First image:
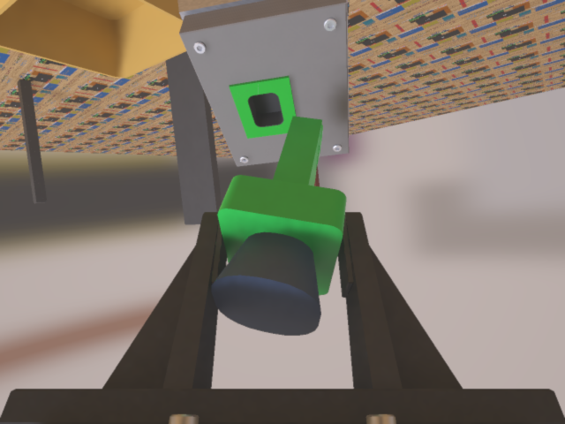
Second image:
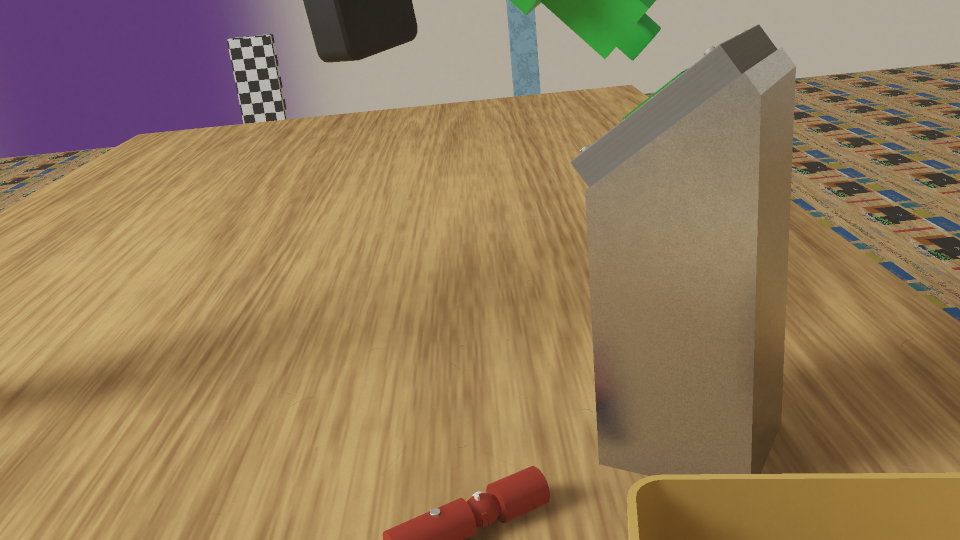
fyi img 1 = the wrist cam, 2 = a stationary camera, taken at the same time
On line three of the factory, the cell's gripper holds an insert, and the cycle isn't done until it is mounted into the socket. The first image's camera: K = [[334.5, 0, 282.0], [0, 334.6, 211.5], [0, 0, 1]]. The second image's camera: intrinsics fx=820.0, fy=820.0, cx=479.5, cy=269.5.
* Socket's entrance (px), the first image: (266, 110)
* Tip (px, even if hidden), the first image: (308, 136)
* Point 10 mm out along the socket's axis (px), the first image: (265, 127)
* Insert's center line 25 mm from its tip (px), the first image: (297, 182)
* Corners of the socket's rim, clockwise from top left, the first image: (246, 96), (277, 92), (284, 123), (256, 127)
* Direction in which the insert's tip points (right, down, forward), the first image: [0.20, -0.75, 0.63]
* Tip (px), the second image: (647, 44)
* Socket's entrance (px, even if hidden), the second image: (661, 90)
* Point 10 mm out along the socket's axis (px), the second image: (645, 68)
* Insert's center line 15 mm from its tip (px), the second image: (618, 18)
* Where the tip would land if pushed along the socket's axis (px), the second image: (674, 82)
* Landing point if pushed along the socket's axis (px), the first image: (306, 105)

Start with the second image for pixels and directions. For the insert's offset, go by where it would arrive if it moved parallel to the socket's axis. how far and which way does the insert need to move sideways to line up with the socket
5.7 mm left

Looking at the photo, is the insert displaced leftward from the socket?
No

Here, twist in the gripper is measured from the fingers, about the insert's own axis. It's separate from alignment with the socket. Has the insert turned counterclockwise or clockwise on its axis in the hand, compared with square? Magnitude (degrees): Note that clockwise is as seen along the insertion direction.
1° clockwise

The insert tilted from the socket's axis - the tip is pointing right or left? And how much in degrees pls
11° right

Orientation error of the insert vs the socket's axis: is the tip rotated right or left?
Right

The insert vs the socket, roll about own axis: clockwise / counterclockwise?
Clockwise

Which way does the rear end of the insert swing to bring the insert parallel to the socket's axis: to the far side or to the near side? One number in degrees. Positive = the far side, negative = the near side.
7

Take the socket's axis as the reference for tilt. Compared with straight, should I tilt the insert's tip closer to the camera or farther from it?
Closer to the camera.

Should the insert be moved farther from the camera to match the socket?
No

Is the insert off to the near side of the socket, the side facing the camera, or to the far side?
far

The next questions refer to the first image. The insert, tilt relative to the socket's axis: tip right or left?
Right

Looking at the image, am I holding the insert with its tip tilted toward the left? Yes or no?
No
